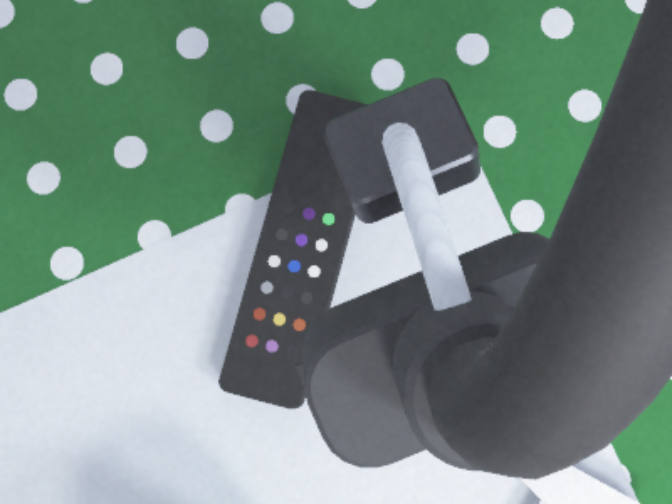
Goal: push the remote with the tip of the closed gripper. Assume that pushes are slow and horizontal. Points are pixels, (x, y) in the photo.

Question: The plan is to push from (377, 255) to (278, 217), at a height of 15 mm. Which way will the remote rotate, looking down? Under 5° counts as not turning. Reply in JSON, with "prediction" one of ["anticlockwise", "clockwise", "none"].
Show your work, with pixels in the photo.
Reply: In the photo, it goes mostly left.
The center of mass is at (301, 249).
The push's line passes above the center of mass.
Pushing left, above the center of mass, turns it counterclockwise.
Answer: {"prediction": "anticlockwise"}
